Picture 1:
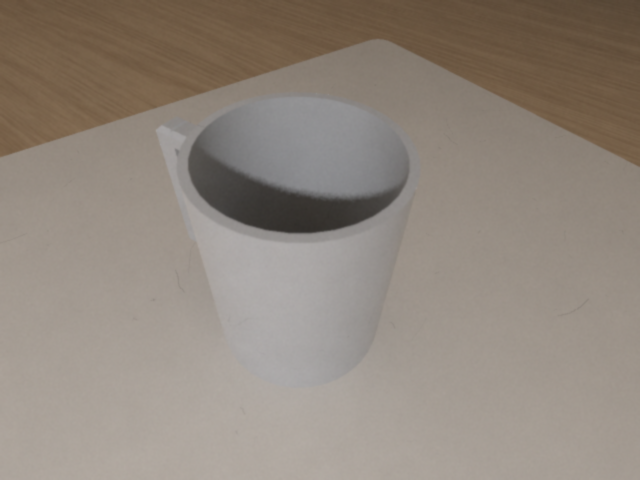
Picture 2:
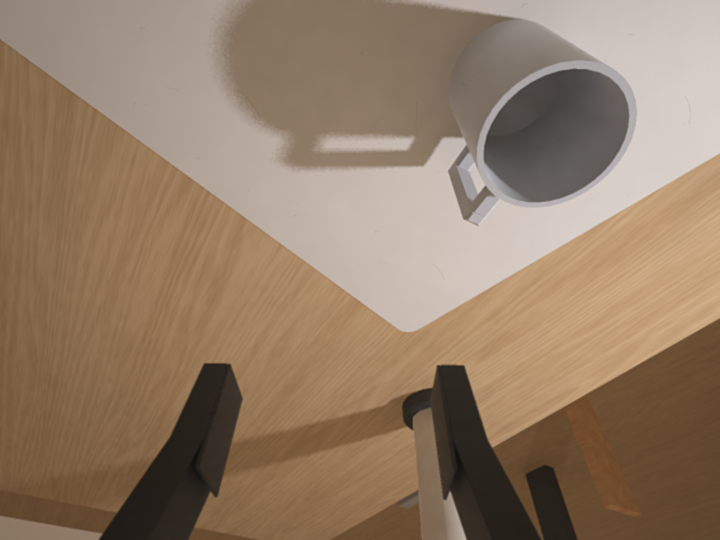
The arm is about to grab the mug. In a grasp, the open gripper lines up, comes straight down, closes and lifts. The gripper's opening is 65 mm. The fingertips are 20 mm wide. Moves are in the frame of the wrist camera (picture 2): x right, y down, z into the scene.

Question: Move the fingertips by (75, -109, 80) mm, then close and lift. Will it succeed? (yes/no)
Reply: yes
